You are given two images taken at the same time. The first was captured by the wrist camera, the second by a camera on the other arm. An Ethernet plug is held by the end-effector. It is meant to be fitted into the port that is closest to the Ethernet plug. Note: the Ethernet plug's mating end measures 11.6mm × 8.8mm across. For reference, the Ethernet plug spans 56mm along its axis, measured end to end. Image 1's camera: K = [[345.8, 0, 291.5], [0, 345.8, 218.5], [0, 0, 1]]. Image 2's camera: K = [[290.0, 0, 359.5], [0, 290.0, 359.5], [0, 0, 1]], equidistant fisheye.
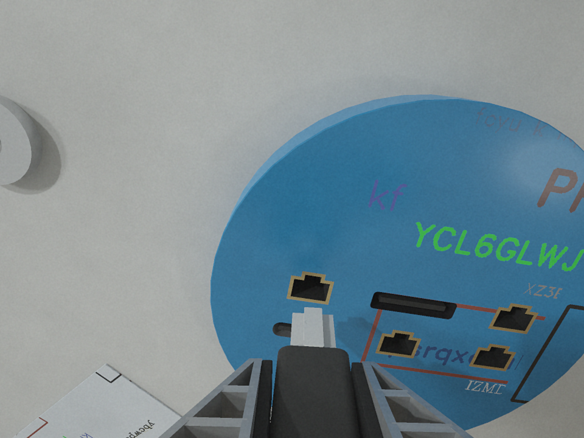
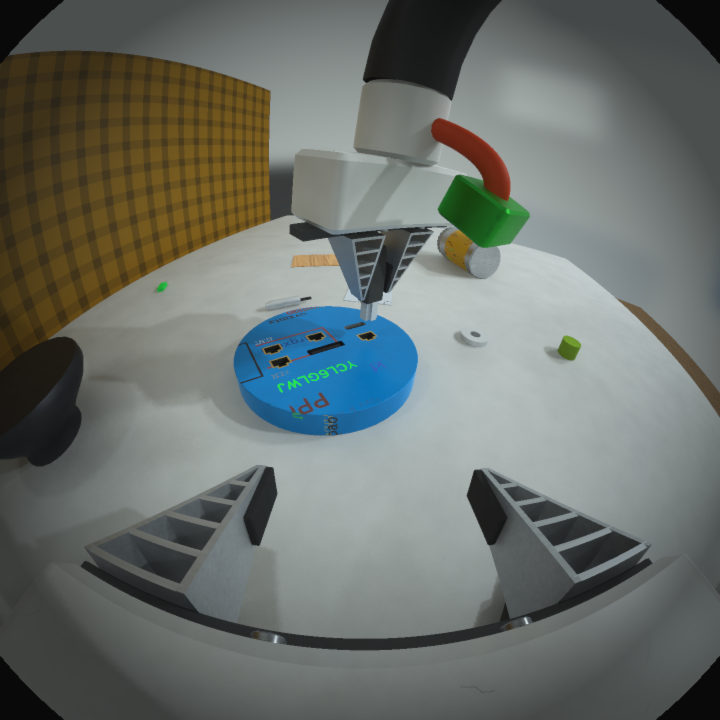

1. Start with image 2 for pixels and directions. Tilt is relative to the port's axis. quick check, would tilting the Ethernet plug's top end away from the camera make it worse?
yes

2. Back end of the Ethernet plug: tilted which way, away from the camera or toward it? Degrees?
Away from the camera, 2.0°

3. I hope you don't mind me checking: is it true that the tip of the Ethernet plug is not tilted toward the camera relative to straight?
No

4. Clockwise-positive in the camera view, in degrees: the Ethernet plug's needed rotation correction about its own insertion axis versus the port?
8.1°

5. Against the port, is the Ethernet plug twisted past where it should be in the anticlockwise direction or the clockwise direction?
anticlockwise

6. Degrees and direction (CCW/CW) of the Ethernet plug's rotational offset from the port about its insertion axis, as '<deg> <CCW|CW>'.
8.1 CCW
